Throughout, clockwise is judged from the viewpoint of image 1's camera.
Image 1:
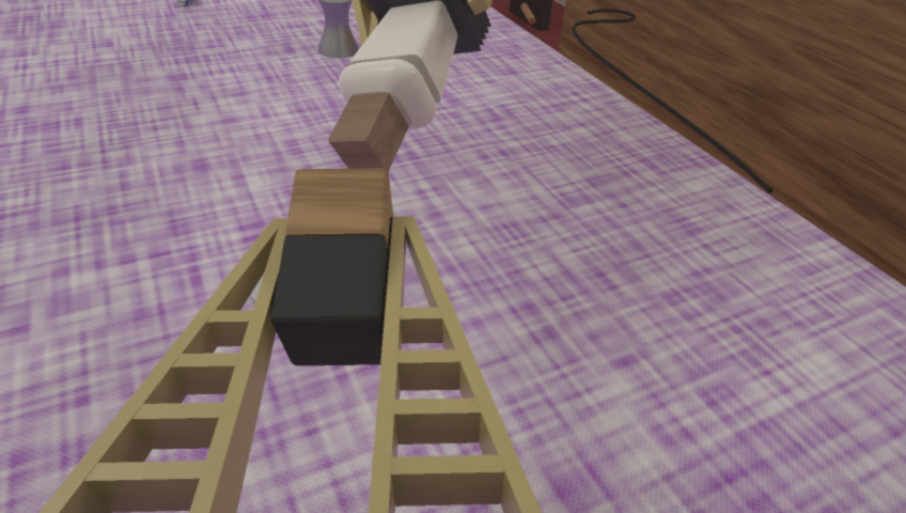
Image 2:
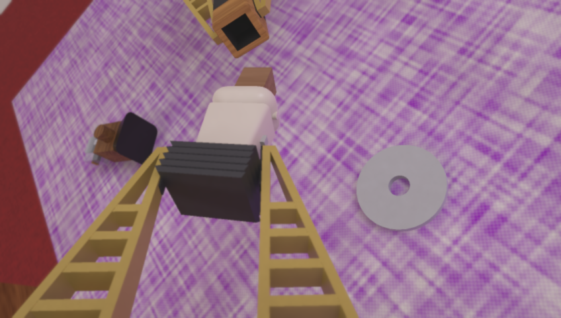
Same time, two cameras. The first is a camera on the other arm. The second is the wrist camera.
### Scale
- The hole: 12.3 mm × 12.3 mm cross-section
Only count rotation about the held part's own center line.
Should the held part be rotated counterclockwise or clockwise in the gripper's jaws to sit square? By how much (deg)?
8 degrees counterclockwise

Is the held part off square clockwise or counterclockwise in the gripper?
clockwise
